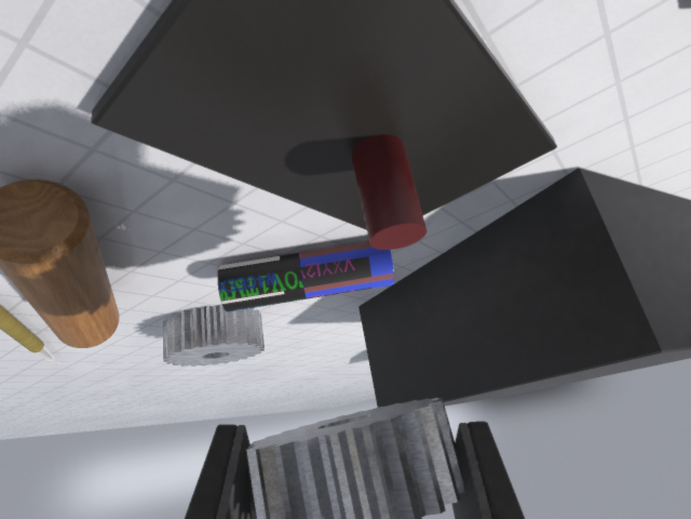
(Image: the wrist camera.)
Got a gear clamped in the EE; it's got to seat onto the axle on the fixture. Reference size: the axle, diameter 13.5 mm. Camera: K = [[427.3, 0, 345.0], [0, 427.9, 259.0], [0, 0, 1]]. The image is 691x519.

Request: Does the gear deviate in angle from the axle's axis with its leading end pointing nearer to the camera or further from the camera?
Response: Nearer
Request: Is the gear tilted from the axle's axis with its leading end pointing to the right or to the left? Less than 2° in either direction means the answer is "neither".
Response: Left
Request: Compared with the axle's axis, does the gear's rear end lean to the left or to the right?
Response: Right
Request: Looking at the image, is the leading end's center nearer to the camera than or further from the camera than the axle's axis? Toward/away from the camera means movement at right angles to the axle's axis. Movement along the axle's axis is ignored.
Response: Further
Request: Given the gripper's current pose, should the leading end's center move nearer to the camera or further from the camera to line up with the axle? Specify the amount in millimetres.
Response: 23.0 mm nearer
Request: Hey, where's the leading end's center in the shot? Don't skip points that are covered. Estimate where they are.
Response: [343, 421]
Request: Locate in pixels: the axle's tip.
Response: [398, 237]
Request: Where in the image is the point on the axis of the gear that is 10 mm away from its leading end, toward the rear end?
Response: [353, 464]
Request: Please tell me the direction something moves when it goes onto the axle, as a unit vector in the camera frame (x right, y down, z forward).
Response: [-0.17, -0.91, 0.38]
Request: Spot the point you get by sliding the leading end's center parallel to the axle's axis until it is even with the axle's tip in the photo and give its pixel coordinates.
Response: [322, 285]
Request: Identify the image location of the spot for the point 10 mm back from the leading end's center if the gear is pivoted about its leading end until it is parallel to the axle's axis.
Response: [350, 465]
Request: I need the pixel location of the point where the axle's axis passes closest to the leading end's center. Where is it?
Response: [437, 400]
